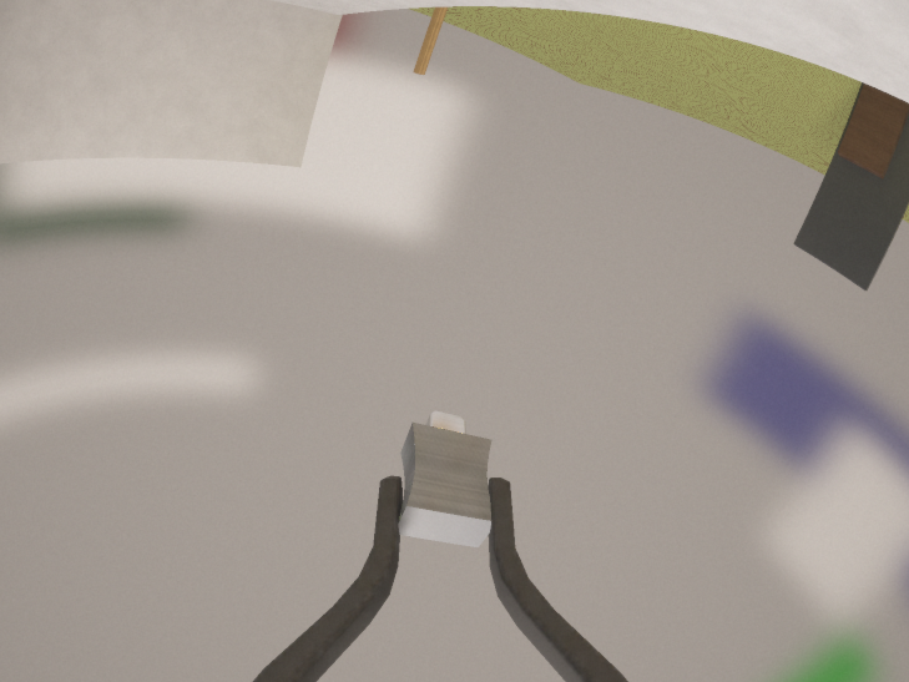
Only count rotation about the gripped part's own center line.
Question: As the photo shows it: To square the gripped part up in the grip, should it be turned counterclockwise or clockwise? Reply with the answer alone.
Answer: Counterclockwise
